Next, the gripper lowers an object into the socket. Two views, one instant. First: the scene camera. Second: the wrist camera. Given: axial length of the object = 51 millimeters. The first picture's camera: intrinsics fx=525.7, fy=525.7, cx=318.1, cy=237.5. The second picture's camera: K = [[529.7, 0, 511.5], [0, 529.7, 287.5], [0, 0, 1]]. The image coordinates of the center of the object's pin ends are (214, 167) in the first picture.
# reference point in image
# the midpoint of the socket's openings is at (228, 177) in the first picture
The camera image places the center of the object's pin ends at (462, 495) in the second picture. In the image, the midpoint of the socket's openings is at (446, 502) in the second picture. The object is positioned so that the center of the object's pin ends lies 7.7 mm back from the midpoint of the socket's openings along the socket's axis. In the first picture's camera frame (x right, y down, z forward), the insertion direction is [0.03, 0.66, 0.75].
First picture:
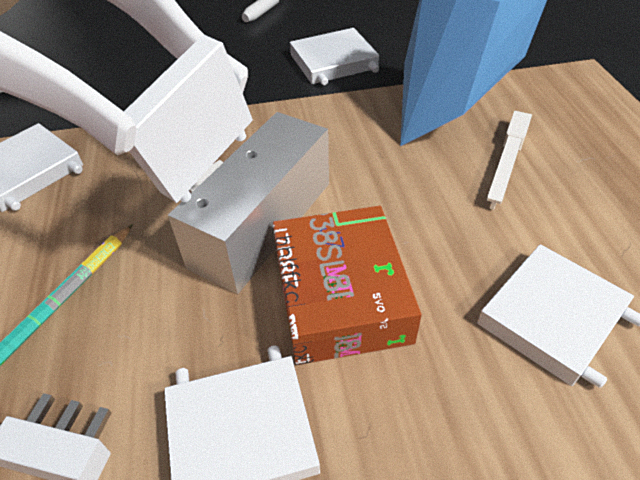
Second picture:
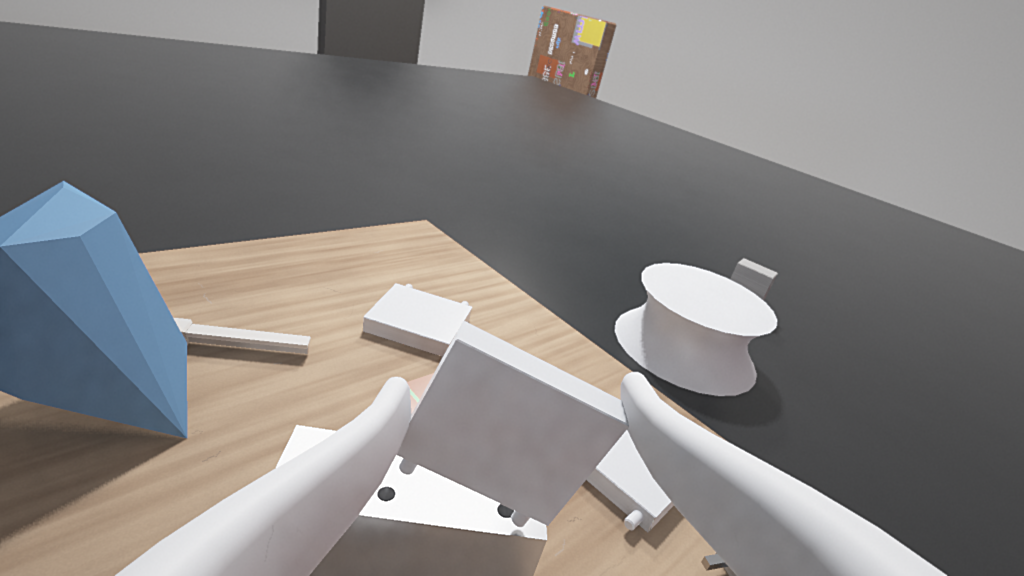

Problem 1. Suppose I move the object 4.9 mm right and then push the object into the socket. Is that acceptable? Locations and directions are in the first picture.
Not yet. Swing the object's rear end 10.4 degrees right and 11.1 degrees away from the camera, pivoting on its leading end. Turn it 7.4 degrees counterclockwise, as seen from its rear end. Then make that move, and push it straight in.

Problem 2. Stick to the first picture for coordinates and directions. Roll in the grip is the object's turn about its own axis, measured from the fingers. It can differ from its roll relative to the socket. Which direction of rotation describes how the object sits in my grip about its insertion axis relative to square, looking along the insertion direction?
Clockwise

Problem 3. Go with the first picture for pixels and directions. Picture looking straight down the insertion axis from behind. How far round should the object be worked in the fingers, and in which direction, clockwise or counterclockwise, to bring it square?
7.3° counterclockwise
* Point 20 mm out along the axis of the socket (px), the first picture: (220, 142)
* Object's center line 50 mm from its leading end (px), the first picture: (168, 84)
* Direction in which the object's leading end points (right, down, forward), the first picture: [0.15, 0.47, 0.87]
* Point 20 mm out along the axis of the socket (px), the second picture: (457, 456)
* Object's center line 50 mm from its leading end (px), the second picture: (543, 375)
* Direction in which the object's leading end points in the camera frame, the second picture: [-0.46, 0.78, 0.42]
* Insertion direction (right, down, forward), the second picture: [-0.21, 0.86, 0.47]
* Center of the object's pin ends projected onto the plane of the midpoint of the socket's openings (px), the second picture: (457, 512)
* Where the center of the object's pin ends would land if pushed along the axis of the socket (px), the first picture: (217, 180)
